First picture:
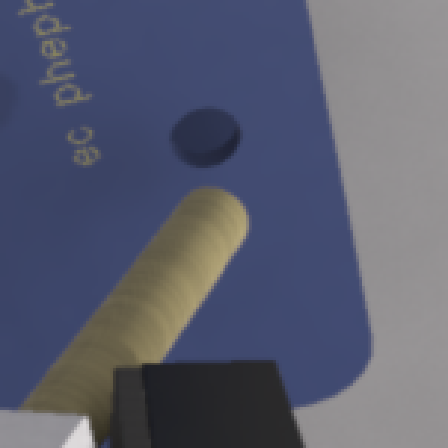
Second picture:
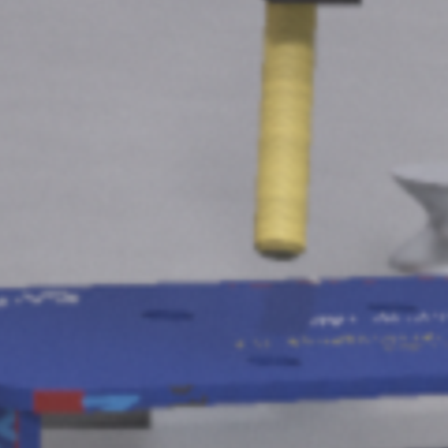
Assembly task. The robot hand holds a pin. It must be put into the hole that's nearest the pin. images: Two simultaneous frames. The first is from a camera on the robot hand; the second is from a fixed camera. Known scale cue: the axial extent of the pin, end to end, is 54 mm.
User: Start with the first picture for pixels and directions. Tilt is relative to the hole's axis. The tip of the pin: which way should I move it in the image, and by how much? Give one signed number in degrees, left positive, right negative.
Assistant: 24°
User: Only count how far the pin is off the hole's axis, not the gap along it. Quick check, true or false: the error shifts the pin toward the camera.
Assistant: True
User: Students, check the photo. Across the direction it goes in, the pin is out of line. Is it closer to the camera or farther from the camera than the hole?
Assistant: Closer
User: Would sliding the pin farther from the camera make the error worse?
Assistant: No
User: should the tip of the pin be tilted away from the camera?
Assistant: no
